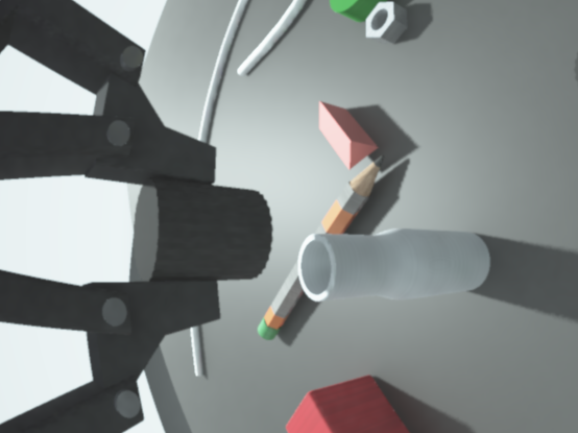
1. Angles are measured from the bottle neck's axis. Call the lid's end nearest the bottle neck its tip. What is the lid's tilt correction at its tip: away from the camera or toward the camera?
The tip needs 5° toward the camera.

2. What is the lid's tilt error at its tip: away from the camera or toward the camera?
The tip is off by 5° away from the camera.

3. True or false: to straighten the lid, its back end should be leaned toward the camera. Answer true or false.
false

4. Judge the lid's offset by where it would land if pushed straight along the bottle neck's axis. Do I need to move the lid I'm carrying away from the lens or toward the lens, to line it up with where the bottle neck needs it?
I need to move it toward the lens.

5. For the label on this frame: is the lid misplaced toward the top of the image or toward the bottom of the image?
Top

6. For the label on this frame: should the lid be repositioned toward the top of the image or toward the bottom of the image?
Bottom
